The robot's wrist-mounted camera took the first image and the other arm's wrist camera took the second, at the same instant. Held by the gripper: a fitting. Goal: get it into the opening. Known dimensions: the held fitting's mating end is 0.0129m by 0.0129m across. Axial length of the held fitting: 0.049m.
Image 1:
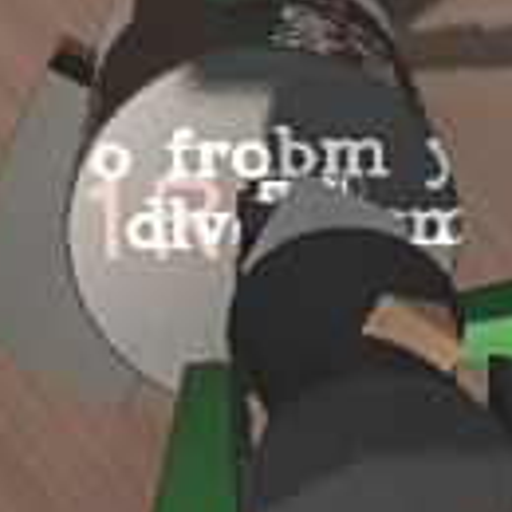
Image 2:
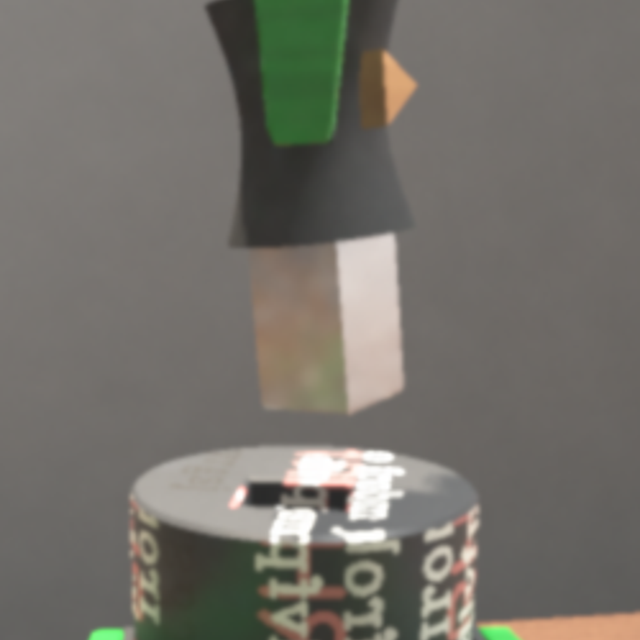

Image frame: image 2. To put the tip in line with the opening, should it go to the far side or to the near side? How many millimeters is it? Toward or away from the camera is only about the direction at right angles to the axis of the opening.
2.4 mm to the far side
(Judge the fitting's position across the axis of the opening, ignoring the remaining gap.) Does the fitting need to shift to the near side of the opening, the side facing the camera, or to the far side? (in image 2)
far
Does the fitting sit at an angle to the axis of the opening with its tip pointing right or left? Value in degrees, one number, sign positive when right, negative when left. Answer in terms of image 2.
5
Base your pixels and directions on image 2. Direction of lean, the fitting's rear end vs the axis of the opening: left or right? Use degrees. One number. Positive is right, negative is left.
-5
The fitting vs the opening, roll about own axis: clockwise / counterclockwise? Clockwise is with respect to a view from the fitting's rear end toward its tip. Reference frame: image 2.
Clockwise
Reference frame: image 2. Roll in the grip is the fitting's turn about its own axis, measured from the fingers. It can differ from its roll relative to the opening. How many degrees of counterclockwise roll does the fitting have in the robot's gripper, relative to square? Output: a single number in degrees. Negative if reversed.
-29
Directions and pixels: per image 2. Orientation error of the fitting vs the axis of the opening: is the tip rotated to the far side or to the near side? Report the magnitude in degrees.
2° to the far side
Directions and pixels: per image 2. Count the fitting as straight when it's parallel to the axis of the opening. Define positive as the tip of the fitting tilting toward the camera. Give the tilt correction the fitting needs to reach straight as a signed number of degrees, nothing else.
2
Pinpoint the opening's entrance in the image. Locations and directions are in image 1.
(298, 238)
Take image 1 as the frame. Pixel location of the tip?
(322, 239)
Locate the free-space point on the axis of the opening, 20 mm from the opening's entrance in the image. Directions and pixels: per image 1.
(307, 305)
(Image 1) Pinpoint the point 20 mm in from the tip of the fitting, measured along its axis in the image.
(343, 327)
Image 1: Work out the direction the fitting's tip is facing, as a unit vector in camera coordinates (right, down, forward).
[0.02, -0.37, 0.93]
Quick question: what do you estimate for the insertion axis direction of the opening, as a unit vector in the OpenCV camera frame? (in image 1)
[0.06, -0.29, 0.95]
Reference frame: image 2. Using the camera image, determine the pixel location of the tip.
(333, 400)
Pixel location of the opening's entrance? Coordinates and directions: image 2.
(295, 493)
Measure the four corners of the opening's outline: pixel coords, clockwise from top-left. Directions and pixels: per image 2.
(250, 477), (353, 481), (346, 510), (234, 505)
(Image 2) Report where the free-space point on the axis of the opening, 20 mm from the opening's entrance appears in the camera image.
(297, 343)
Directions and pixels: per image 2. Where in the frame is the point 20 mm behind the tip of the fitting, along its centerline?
(321, 242)
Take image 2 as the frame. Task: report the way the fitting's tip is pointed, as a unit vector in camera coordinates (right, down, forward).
[0.11, 0.96, 0.25]
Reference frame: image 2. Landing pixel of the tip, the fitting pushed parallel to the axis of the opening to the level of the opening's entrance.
(331, 498)
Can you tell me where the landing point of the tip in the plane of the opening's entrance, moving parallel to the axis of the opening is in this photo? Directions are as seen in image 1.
(314, 199)
